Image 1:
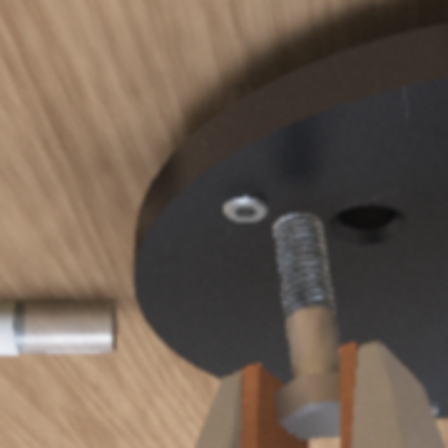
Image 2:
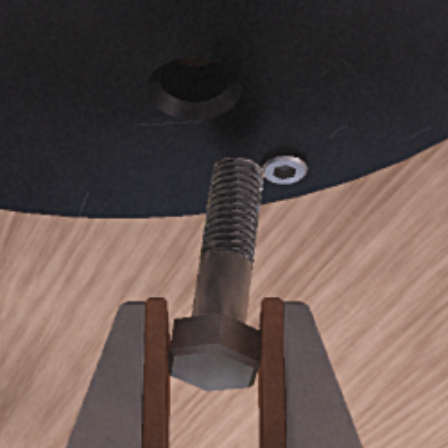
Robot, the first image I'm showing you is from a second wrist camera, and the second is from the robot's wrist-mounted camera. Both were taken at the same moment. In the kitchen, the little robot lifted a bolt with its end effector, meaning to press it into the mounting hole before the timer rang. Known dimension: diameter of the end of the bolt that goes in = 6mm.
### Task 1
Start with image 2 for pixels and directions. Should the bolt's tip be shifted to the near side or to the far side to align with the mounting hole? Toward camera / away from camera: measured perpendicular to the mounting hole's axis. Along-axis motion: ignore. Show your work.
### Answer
Image 2: tip at [238, 170], mounting hole at [194, 89]
Image 1: tip at [297, 225], mounting hole at [367, 225]
Let g be the gap along the axis, d the offset away from image 2's camera, and s the offset to the right in image 2
s ≈ 4.9 mm
In image 2 it looks 9.0 mm out along the axis: 0.76 g + 0.65 d - 0.02 s = 9.0
In image 1 it looks -0.5 mm out along the axis: 0.87 g - 0.45 d + 0.19 s = -0.5
Solving: g = 3.5 mm, d = 9.9 mm
Final answer: near side
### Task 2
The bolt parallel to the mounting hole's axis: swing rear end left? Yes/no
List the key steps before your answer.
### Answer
Tip at [238, 170]
20 mm back along its center line: [218, 323]
If it were straight, that would be at [240, 324]
The difference has a component of 22.1 px left
At about 9.49 px/mm, that's 22.1 / 9.49 = 2.3 mm
Its rear end leans asin(2.3 / 20) = 7° that way, so its tip points right
Final answer: no
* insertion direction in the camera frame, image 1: [-0.03, -0.92, 0.39]
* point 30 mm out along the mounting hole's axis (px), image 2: [191, 333]
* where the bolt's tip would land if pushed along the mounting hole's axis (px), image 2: [238, 146]
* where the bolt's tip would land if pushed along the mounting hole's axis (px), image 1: [296, 199]
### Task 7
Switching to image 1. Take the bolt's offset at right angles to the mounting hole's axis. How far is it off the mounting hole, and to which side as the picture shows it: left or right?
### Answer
8.6 mm to the left
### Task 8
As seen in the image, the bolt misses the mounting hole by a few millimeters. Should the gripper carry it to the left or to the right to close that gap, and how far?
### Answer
To the right, 8.6 mm
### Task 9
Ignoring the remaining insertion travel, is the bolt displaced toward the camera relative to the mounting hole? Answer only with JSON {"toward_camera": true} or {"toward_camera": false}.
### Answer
{"toward_camera": true}
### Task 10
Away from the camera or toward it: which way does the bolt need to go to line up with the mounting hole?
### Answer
away
